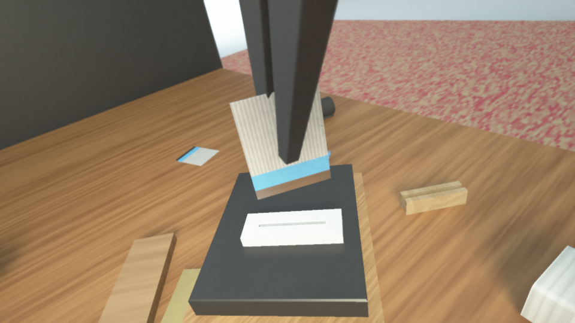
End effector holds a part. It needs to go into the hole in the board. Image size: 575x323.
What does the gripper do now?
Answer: Twist the part 20 degrees clockwise, as seen from its tail end. Move the part 4 mm left and 6 mm to the far side. Then push it straight in.
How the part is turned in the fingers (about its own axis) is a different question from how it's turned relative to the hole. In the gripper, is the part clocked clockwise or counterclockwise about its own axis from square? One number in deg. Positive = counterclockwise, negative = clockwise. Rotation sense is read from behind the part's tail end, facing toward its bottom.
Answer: -14
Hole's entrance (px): (291, 223)
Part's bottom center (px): (294, 188)
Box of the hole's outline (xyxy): [258, 220, 325, 226]
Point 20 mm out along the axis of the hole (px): (283, 186)
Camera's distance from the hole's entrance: 13.5 cm
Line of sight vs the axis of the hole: 47 degrees
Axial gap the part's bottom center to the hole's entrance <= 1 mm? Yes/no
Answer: No
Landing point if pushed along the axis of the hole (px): (303, 231)
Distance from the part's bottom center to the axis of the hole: 7 mm
